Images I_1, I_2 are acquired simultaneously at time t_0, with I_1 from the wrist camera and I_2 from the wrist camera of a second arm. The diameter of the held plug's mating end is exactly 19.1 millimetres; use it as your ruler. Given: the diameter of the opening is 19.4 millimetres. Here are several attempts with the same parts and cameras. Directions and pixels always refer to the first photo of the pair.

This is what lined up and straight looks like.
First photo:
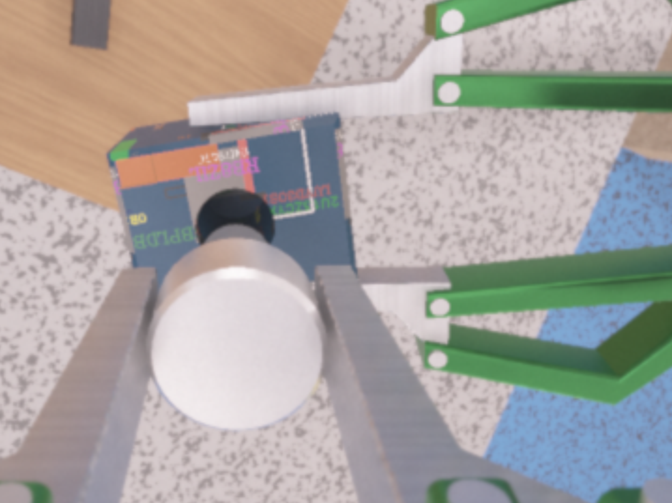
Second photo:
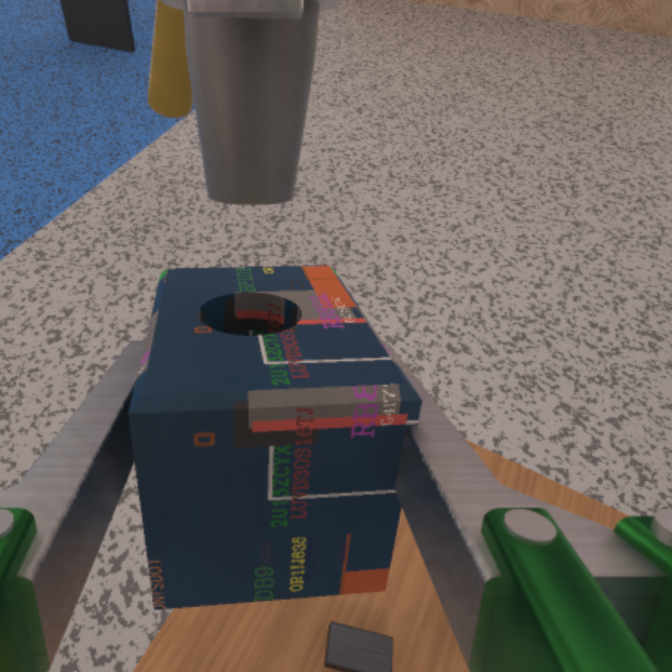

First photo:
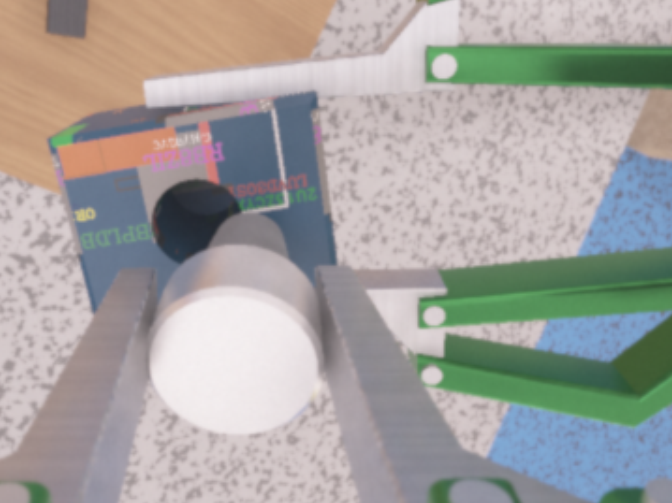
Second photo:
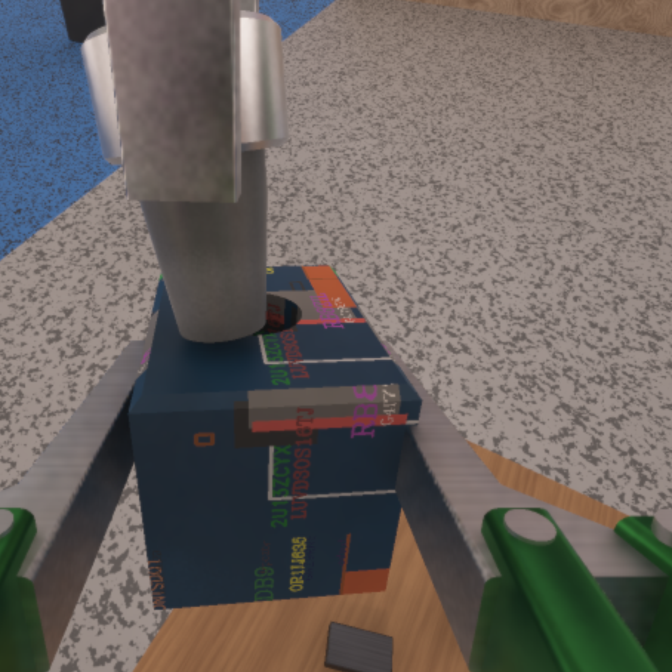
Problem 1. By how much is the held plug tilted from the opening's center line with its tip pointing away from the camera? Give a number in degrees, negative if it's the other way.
-7
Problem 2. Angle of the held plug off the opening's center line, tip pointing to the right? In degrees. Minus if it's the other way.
4
